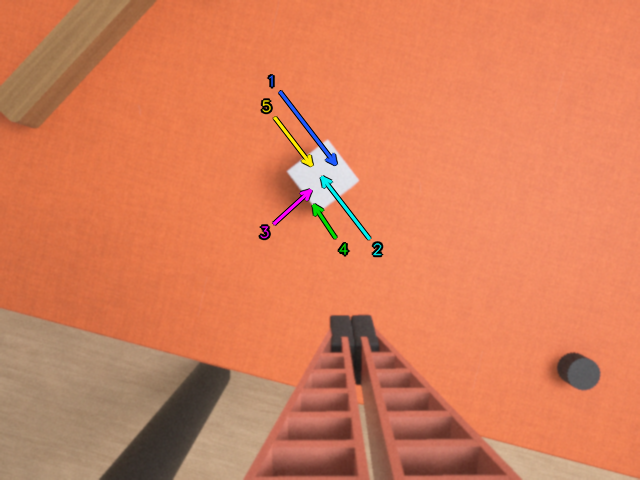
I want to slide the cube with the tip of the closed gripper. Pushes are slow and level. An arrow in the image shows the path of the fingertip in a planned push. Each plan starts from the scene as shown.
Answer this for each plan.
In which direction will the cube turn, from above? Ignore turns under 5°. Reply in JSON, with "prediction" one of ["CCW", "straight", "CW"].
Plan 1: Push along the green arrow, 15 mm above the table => {"prediction": "CW"}
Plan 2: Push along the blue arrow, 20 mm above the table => {"prediction": "CW"}
